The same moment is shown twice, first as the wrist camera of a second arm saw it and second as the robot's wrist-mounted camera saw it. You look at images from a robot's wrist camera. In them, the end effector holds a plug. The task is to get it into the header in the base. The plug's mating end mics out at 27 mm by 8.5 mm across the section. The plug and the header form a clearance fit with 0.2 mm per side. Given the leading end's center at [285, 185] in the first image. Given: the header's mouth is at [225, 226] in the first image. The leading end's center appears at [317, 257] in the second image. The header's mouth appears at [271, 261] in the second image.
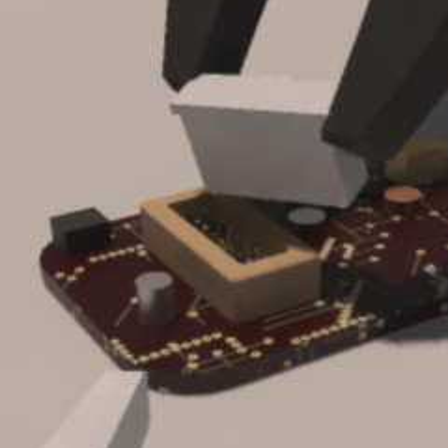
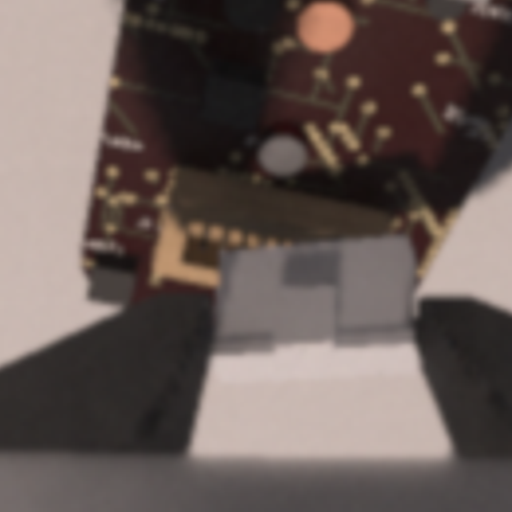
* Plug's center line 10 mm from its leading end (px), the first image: [270, 132]
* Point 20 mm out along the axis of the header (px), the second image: [267, 360]
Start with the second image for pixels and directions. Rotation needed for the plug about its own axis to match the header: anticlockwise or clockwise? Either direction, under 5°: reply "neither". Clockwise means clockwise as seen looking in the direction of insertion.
Clockwise
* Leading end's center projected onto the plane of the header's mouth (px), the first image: [287, 223]
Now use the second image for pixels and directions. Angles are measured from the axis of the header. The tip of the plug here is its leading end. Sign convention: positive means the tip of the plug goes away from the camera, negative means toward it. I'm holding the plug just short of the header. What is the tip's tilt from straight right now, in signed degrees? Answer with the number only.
-15
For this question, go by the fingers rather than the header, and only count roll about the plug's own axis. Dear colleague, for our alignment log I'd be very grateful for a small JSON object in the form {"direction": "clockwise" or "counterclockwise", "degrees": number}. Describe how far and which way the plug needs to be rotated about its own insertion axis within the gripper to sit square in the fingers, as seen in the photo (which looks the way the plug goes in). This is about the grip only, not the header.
{"direction": "clockwise", "degrees": 15}
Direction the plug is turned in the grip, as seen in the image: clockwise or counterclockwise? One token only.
counterclockwise
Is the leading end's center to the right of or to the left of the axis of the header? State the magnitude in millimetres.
6.9 mm right
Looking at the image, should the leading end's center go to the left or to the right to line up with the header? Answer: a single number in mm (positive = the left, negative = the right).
6.9
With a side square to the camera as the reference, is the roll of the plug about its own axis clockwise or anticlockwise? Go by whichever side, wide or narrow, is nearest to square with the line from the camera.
Anticlockwise
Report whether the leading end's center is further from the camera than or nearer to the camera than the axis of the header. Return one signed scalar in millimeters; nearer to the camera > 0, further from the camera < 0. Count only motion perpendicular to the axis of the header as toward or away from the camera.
7.6
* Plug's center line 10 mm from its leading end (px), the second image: [315, 319]
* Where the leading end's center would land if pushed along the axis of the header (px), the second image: [317, 225]
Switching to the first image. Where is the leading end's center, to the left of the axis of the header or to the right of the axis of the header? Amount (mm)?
10.2 mm right
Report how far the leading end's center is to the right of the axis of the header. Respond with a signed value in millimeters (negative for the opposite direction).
10.2
